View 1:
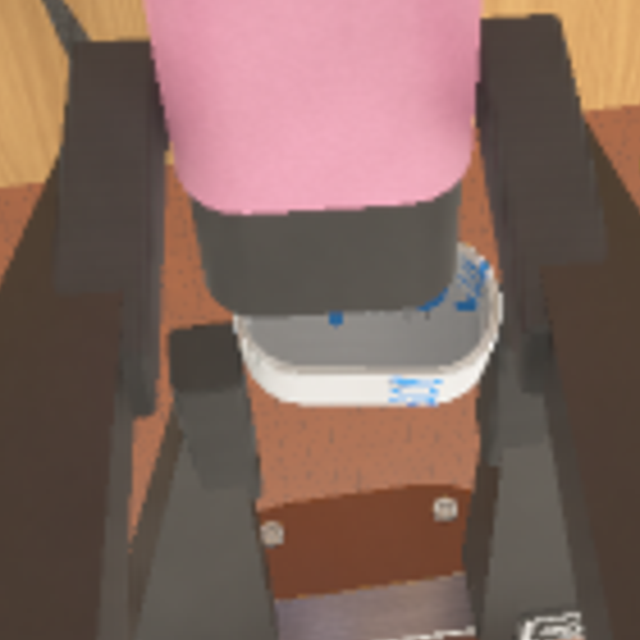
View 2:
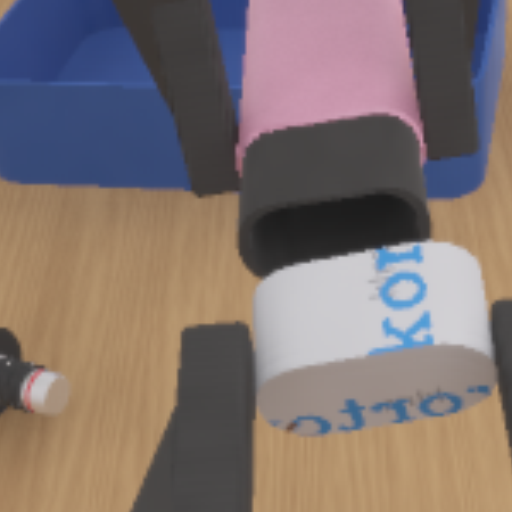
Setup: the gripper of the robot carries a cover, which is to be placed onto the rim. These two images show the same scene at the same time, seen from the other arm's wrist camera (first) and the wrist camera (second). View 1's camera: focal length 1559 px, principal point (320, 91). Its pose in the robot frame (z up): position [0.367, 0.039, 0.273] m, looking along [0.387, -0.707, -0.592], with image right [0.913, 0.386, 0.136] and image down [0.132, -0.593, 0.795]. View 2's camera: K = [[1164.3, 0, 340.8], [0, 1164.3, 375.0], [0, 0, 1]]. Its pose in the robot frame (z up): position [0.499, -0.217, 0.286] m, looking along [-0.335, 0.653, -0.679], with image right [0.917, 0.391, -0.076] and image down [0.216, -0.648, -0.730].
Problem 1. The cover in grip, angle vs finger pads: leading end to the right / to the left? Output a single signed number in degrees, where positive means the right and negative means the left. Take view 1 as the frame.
0
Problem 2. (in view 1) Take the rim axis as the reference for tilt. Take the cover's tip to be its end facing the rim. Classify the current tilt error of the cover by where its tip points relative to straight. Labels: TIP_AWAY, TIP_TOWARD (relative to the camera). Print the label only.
TIP_TOWARD
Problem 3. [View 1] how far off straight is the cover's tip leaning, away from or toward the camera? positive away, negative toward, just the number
-16°
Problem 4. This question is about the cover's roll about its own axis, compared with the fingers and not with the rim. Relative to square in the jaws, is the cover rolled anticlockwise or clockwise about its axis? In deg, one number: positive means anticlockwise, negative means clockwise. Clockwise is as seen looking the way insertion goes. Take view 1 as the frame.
9
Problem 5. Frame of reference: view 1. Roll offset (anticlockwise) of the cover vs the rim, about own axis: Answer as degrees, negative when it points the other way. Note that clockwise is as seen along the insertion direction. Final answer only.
4
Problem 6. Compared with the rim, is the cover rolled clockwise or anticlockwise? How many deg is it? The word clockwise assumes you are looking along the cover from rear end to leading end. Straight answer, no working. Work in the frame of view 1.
Anticlockwise, 4°
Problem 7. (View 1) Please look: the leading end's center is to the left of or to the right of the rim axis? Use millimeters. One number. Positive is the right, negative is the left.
4.0
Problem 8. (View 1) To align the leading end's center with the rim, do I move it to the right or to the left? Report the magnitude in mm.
Left, 4.0 mm
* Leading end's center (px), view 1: (366, 303)
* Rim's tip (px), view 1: (329, 257)
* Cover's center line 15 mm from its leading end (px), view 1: (365, 333)
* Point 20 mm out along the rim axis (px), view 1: (334, 345)
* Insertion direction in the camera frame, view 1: [-0.04, -0.62, -0.79]
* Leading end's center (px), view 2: (366, 290)
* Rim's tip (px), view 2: (334, 237)
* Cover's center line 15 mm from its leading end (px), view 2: (375, 382)
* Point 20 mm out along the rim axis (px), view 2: (337, 323)
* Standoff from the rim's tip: 12.4 mm
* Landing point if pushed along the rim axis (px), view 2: (363, 239)
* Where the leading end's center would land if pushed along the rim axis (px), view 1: (365, 247)
